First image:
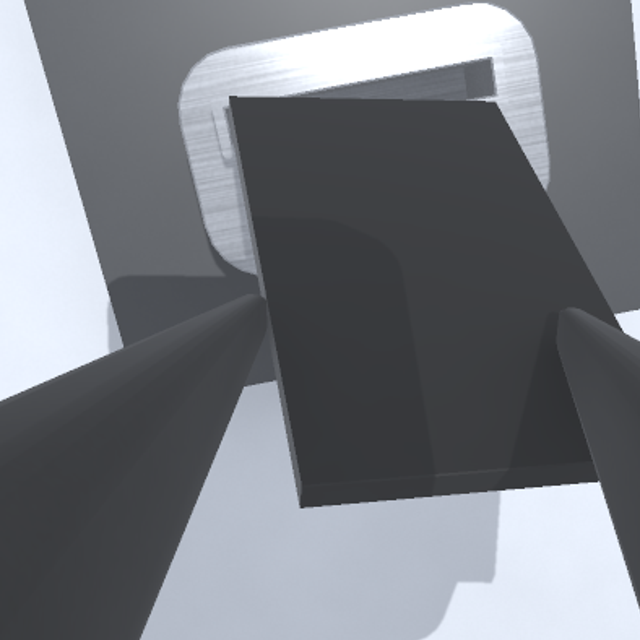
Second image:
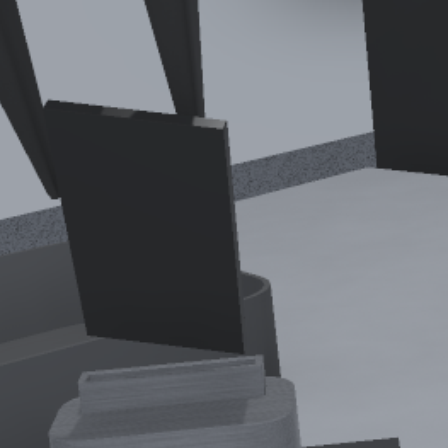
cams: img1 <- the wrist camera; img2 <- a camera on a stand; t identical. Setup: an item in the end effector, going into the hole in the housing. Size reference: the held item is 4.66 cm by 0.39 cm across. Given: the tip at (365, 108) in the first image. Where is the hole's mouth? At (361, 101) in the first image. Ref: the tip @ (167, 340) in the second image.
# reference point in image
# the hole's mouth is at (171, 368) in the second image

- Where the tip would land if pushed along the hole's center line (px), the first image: (363, 109)
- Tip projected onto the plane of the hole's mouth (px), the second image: (171, 370)
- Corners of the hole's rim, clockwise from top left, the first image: (224, 108), (490, 58), (495, 94), (232, 144)
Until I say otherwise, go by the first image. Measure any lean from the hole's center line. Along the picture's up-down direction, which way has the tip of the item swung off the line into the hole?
Upward
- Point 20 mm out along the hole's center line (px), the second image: (163, 304)
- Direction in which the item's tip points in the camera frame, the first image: [-0.22, -0.73, 0.64]
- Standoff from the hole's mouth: 9.2 mm
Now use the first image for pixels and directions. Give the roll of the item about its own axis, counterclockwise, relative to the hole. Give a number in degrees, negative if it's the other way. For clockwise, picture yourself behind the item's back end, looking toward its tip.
-13
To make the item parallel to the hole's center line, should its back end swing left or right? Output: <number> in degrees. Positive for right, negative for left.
-8
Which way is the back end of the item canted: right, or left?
It's canted right.
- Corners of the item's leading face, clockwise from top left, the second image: (91, 326), (247, 345), (244, 354), (87, 336)
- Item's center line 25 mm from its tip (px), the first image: (395, 190)
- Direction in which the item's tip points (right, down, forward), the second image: [-0.07, 0.70, 0.72]
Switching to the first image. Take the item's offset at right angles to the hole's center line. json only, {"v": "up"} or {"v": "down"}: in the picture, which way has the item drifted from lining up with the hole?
{"v": "down"}
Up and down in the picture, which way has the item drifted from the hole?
Down
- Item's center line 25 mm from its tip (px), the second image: (158, 280)
